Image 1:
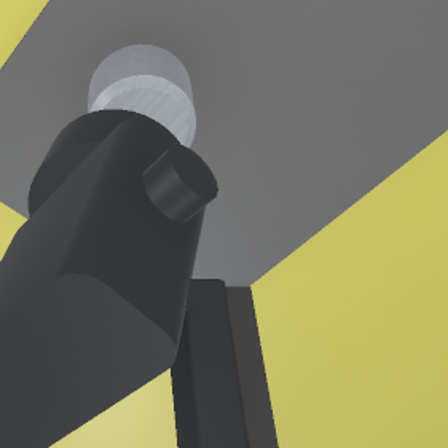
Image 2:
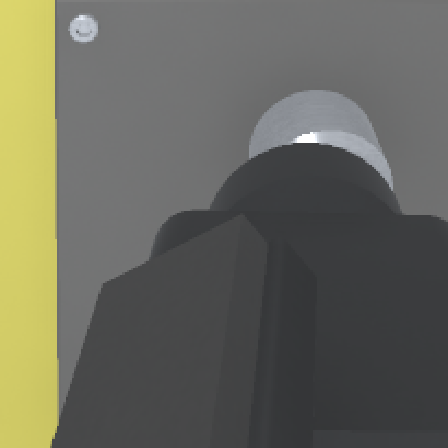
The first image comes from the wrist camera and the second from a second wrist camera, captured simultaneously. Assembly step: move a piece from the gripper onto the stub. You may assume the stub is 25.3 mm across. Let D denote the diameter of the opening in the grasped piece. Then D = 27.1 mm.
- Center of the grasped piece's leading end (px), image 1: x=118, y=179
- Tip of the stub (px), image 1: x=141, y=132
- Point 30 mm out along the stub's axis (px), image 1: x=144, y=206
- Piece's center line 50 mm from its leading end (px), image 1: x=61, y=328
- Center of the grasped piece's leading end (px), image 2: x=304, y=241
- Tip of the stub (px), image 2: x=326, y=200
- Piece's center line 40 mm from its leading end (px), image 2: x=317, y=394
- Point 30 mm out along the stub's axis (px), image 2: x=357, y=314
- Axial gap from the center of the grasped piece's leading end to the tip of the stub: 1.5 cm
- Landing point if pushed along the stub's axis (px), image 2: x=294, y=192
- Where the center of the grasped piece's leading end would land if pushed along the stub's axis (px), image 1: x=118, y=146

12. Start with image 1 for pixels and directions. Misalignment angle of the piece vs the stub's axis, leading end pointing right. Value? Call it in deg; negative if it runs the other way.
+11

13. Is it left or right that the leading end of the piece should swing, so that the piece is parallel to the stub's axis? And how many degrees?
Left, 11 degrees

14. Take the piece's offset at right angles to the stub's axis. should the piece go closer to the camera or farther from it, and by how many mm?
closer to the camera, 3 mm

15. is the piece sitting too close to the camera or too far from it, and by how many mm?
too far from the camera, 3 mm

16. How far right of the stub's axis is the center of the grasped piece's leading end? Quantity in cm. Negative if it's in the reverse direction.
-0.5

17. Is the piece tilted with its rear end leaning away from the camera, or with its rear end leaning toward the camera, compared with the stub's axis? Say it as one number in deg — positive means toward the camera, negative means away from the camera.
+2
